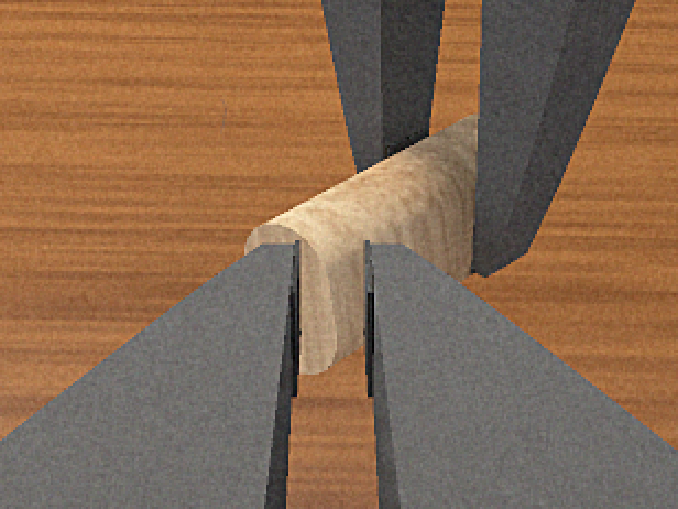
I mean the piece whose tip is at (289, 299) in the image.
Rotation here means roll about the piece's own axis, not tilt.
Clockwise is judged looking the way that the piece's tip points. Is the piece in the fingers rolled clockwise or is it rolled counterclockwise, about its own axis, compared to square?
clockwise
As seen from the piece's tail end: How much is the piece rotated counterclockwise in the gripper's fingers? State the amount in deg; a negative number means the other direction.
-12
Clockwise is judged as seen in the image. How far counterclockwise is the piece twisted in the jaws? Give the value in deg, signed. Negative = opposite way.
12
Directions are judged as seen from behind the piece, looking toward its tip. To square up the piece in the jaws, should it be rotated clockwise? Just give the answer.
no
